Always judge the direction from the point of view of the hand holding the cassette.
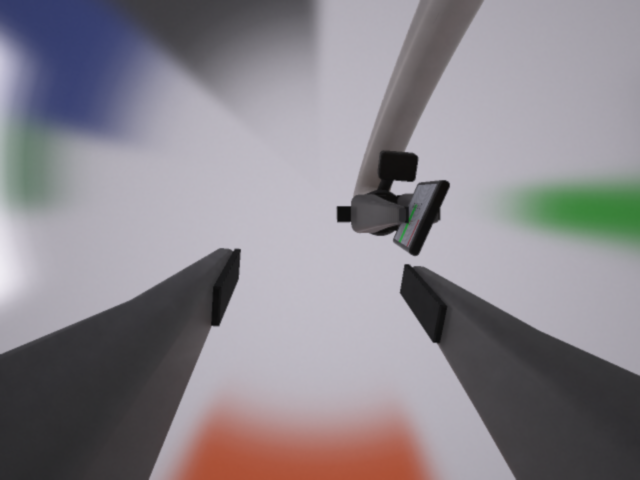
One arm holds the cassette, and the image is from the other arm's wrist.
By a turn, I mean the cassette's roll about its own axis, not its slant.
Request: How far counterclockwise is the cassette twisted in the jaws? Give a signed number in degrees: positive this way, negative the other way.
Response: 24
